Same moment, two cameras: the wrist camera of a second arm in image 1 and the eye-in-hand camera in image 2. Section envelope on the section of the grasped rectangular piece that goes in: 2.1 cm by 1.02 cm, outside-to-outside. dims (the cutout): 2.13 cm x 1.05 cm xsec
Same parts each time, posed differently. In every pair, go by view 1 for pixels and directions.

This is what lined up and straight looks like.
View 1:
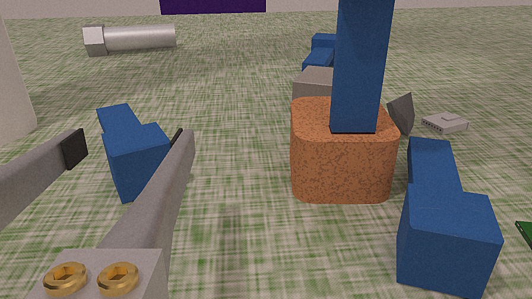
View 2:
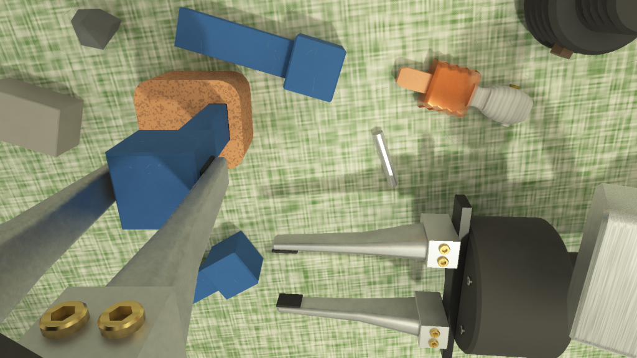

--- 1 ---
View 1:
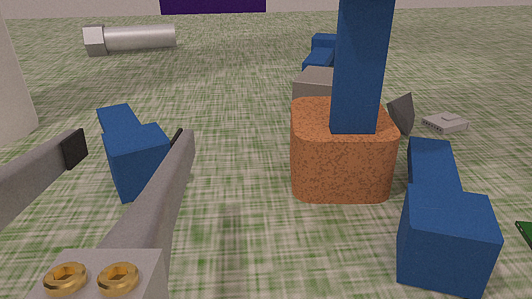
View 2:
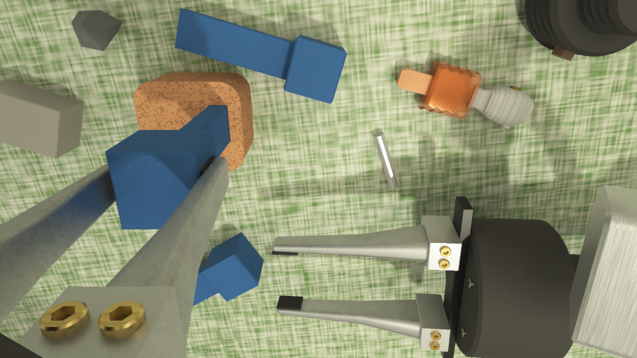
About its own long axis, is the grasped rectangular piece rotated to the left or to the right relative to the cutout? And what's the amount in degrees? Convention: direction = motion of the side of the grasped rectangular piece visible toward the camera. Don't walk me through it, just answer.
0°
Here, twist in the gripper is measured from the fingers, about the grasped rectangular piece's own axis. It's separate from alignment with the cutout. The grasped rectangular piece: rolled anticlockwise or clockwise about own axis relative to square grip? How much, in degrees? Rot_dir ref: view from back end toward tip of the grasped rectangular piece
0°
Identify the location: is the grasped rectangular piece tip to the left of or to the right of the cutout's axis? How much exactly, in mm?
0.0 mm
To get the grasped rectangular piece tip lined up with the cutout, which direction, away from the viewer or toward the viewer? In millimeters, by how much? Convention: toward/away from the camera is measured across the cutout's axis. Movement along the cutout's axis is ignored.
0.0 mm
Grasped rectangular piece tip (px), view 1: [351, 129]
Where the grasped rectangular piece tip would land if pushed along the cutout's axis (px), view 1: [351, 129]
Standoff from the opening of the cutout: 0.2 mm

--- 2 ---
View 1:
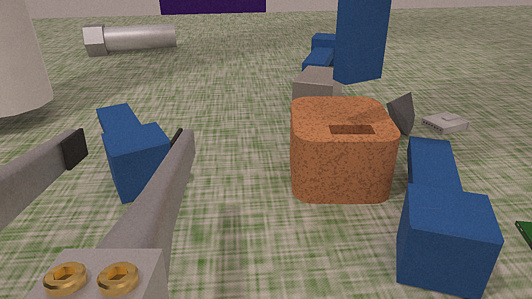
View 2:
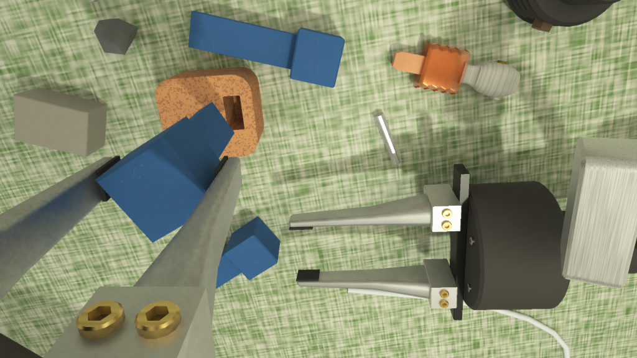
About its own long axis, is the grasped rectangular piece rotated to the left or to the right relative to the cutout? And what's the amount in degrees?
27° right
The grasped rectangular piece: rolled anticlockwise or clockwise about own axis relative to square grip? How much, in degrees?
31° anticlockwise
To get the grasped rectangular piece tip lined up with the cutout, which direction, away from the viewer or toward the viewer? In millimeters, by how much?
5.3 mm toward
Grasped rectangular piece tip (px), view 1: [356, 78]
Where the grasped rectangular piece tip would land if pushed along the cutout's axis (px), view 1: [351, 125]
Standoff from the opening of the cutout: 24.2 mm

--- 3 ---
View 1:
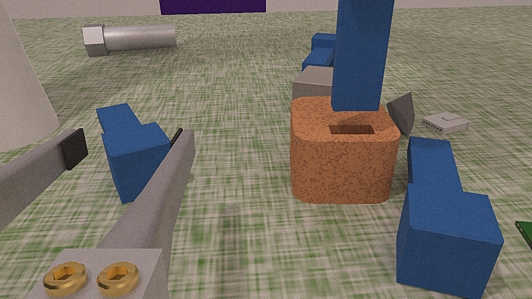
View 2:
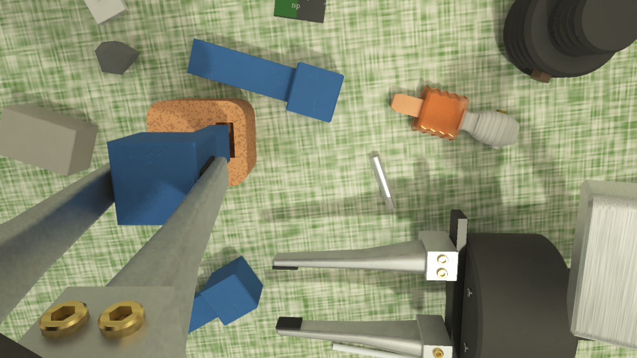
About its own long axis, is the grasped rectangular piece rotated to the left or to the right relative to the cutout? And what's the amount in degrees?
0°
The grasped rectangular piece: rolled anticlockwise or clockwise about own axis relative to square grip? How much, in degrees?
0°
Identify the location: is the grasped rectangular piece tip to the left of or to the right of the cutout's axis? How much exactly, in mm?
0.0 mm
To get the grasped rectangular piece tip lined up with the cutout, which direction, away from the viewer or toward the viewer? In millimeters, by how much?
0.1 mm toward
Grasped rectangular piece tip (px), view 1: [353, 107]
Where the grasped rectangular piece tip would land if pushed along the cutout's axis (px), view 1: [351, 129]
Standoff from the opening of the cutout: 11.8 mm
